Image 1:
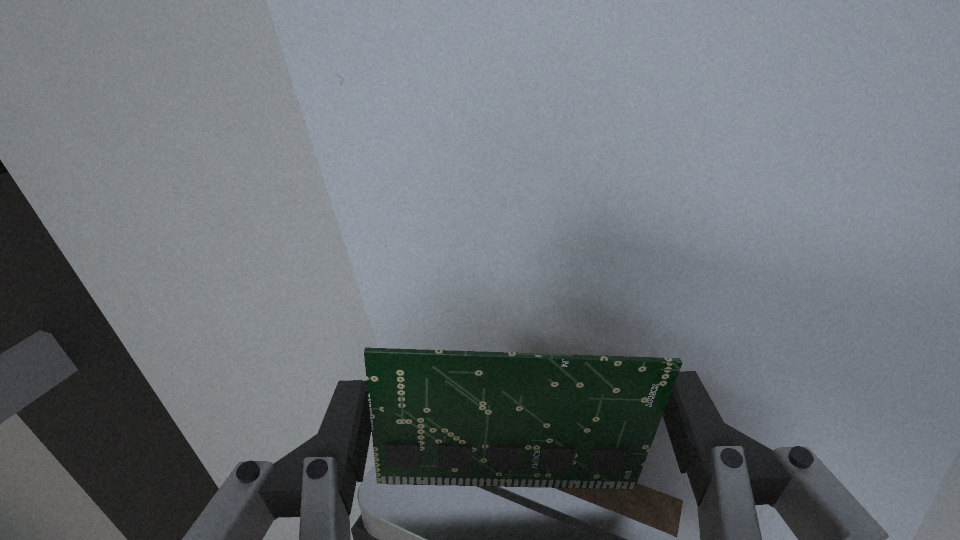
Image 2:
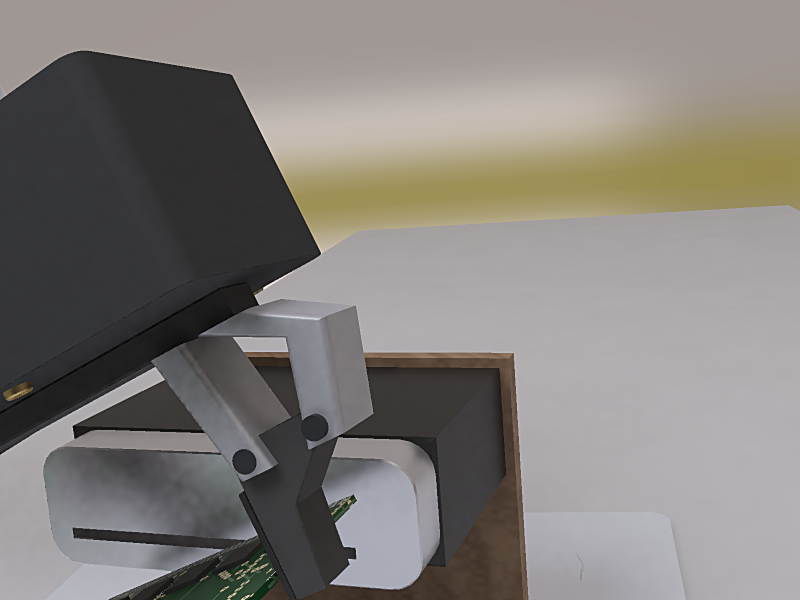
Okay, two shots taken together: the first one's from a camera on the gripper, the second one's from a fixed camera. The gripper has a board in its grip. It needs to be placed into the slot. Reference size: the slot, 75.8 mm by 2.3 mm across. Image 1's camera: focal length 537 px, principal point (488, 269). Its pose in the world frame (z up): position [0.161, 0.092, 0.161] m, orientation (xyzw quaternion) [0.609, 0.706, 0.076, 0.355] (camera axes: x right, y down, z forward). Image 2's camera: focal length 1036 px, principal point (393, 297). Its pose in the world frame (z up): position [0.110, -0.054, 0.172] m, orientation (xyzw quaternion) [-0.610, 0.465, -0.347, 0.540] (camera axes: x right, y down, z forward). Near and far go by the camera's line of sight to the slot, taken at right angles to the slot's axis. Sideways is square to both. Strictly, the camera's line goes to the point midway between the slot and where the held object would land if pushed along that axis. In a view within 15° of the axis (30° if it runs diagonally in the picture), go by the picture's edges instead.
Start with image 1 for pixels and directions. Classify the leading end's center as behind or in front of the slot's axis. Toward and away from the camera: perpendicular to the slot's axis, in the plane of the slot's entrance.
Behind
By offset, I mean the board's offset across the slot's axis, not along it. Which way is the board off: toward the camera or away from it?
Away from the camera, 0.6 mm.
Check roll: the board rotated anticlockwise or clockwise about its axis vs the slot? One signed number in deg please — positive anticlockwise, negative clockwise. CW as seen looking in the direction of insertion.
25.0
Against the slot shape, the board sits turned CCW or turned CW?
CCW
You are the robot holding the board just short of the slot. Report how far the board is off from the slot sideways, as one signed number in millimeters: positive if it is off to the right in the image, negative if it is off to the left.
-10.4 mm
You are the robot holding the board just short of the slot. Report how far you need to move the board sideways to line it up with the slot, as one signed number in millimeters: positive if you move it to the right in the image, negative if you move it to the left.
+10.4 mm
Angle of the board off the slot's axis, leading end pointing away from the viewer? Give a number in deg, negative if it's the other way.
-1.4
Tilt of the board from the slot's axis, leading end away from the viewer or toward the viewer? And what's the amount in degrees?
1.4 deg toward
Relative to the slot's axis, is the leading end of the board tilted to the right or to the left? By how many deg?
3.0 deg left
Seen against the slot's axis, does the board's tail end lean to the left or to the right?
Right
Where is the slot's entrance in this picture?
(540, 508)
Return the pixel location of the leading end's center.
(506, 484)
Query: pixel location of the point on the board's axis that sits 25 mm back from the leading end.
(514, 429)
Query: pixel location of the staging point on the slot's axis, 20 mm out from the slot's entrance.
(545, 469)
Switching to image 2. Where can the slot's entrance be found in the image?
(207, 542)
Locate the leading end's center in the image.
(225, 552)
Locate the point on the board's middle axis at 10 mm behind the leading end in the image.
(202, 573)
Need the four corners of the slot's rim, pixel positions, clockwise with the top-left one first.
(76, 528), (350, 548), (351, 557), (77, 537)
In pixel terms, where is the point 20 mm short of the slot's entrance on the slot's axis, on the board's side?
(162, 579)
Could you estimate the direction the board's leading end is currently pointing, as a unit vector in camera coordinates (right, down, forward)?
[0.36, -0.23, 0.90]
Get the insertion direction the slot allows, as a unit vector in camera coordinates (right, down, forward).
[0.33, -0.19, 0.93]
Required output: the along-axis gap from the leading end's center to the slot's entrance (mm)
9.2
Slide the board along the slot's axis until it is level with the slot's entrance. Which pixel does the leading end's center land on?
(244, 536)
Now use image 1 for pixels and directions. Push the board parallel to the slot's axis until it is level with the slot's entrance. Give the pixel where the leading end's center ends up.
(506, 502)
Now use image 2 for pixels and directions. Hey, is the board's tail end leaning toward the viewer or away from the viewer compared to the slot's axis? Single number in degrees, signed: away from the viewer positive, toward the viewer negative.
3.3
